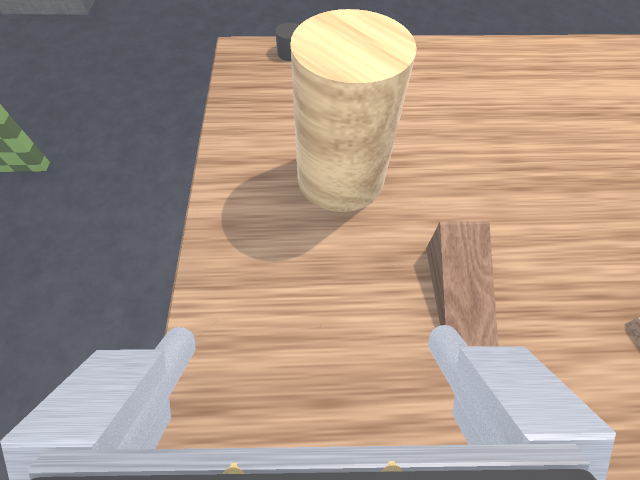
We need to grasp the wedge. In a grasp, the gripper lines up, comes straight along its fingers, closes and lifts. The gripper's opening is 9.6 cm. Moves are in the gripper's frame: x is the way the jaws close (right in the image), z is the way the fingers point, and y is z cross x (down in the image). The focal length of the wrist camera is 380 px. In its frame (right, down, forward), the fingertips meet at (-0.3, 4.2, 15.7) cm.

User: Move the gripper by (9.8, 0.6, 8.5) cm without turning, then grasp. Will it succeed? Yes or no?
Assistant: Yes

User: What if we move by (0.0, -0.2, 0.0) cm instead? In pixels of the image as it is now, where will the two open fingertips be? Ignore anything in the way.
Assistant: (195, 338) and (428, 336)

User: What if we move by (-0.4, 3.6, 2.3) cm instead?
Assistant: (208, 385) and (402, 383)
